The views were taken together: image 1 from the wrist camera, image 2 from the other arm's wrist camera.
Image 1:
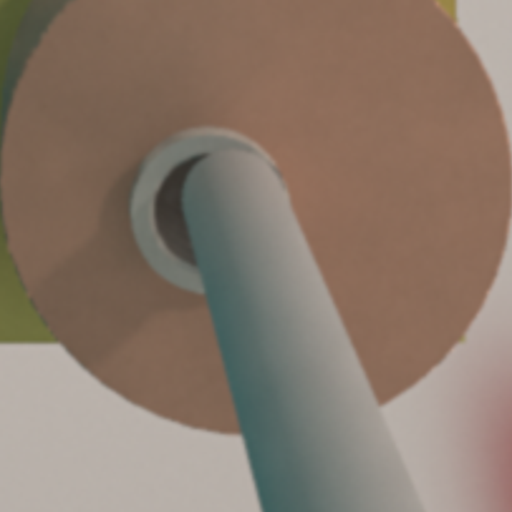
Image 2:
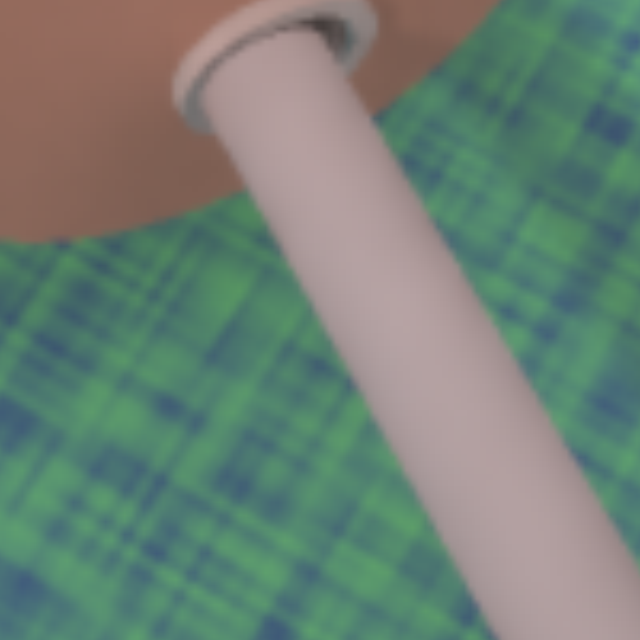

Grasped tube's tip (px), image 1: [232, 199]
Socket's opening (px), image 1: [211, 214]
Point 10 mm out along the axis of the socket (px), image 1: [221, 247]
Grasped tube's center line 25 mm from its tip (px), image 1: [264, 290]
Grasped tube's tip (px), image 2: [263, 72]
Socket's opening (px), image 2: [280, 69]
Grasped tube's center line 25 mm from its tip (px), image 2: [365, 251]
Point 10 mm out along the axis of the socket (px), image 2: [319, 138]
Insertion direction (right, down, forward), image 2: [-0.43, -0.73, 0.53]
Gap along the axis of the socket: 1.1 mm
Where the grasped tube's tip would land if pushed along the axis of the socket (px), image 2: [258, 65]
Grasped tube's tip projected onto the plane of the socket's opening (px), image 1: [231, 196]

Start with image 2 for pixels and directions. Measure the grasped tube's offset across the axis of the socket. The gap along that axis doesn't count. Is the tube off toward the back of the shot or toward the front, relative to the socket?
Toward the front

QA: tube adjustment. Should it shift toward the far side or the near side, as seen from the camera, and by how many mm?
Far side, 3.9 mm

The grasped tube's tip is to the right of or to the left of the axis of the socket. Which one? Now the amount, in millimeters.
2.0 mm left

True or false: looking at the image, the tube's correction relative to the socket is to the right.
True

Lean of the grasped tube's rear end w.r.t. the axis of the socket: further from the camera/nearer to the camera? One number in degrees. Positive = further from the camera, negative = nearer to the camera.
0

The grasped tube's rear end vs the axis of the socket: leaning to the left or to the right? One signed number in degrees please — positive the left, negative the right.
-1
